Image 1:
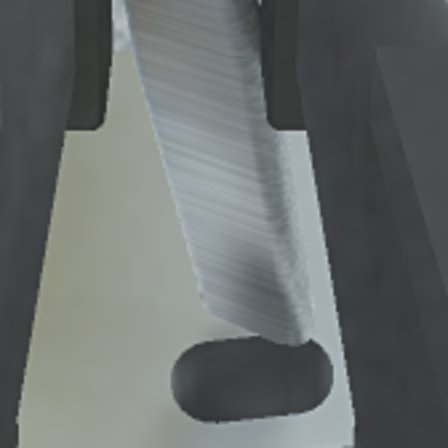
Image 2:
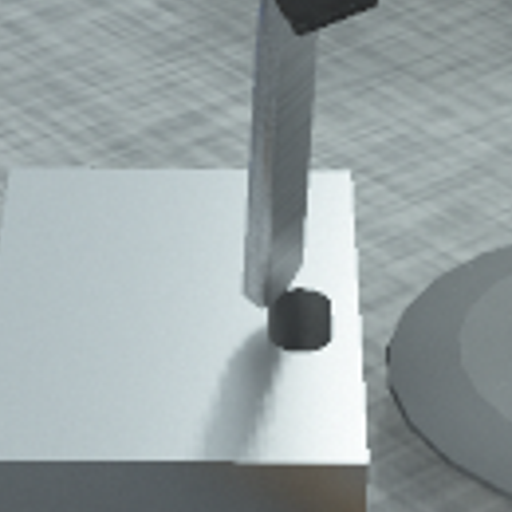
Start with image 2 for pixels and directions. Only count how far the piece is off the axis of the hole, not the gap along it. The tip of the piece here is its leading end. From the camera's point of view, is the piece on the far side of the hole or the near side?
The far side

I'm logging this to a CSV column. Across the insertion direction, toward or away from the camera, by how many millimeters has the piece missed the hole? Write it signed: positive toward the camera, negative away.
-2

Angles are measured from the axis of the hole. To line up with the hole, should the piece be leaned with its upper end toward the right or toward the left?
Its upper end should be leaned toward the left.

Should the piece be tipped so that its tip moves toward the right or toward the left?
Its tip should move toward the right.

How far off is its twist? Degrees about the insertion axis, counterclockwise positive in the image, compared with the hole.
-33

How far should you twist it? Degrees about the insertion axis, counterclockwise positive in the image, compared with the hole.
+33

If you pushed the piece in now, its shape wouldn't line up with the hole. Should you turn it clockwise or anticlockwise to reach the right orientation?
Turn it anticlockwise.

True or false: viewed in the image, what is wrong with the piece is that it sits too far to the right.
False

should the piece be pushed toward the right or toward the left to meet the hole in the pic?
toward the right

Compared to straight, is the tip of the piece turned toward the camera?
No

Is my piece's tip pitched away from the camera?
Yes.

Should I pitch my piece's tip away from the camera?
No.
